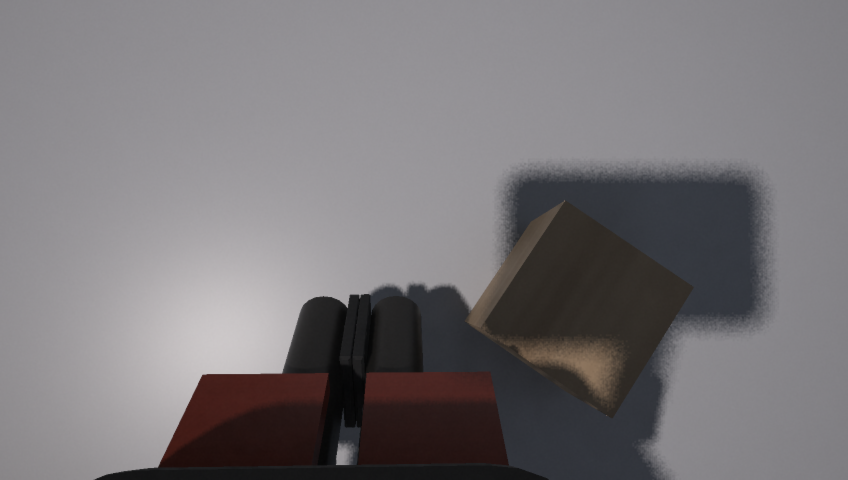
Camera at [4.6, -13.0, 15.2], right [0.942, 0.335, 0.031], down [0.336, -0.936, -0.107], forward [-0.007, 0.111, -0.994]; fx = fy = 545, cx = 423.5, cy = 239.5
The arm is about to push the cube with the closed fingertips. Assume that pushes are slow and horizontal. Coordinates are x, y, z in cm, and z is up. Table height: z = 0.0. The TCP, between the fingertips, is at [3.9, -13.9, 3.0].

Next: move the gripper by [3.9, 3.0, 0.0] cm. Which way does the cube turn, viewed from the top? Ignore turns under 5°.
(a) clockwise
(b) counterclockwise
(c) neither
a

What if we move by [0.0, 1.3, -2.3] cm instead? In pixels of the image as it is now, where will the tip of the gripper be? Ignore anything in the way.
[386, 275]

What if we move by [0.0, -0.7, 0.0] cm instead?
[351, 356]

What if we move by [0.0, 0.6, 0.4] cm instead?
[369, 301]
